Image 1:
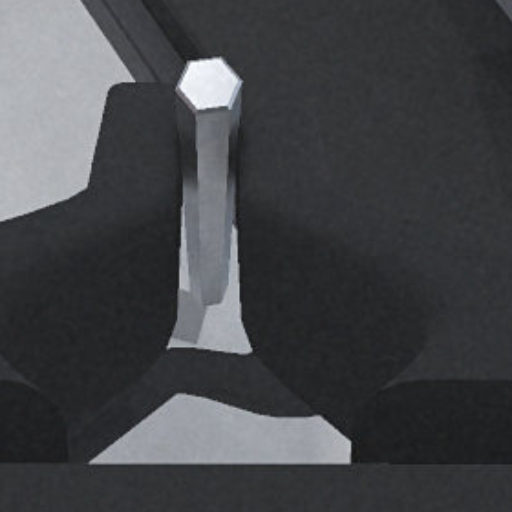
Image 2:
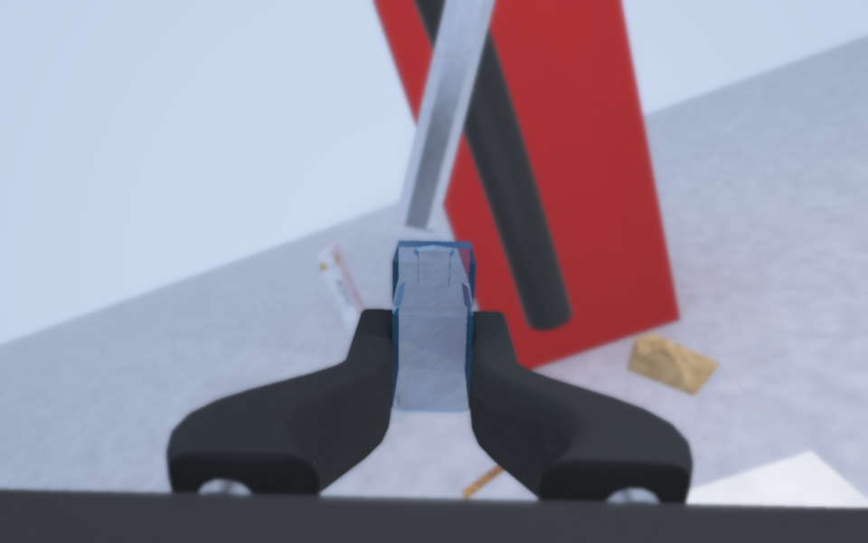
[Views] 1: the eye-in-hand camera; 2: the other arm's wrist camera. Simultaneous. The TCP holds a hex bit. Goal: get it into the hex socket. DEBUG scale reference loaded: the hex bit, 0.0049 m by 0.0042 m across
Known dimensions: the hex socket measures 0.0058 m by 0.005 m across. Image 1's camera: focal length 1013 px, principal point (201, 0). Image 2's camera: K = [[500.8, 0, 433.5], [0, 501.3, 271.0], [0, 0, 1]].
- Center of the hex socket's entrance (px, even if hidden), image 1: (62, 369)
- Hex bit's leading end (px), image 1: (209, 288)
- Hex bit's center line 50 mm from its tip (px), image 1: (208, 151)
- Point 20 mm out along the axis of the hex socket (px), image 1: (73, 367)
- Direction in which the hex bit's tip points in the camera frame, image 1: [0.01, 0.48, 0.88]
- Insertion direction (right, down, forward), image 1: [-0.19, 0.35, 0.92]
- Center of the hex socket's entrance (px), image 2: (434, 250)
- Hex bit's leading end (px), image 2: (414, 227)
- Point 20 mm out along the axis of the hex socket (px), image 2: (437, 116)
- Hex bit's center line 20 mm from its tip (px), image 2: (459, 43)
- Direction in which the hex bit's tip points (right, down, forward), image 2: [-0.24, 0.95, 0.21]
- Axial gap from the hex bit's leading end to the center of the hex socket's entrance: 8 mm
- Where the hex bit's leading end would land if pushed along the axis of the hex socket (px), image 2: (414, 293)
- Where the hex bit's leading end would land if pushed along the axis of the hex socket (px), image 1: (197, 293)
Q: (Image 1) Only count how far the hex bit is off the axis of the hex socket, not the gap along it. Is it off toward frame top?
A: Yes
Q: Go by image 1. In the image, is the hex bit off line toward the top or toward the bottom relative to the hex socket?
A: Toward the top
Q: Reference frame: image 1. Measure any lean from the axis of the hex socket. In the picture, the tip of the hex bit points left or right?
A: right
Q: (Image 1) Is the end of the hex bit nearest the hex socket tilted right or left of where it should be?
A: right
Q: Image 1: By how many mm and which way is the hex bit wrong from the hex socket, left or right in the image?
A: 17 mm right
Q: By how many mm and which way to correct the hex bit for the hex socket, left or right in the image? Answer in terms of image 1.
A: 17 mm left
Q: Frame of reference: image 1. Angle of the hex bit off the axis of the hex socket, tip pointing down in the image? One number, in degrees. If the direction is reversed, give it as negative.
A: 8
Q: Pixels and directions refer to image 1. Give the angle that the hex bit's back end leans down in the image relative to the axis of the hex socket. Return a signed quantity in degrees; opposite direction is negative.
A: -8
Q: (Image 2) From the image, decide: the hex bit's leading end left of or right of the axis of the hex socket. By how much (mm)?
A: Left, 3 mm
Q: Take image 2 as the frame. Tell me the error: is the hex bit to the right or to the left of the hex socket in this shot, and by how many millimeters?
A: To the left, 3 millimeters
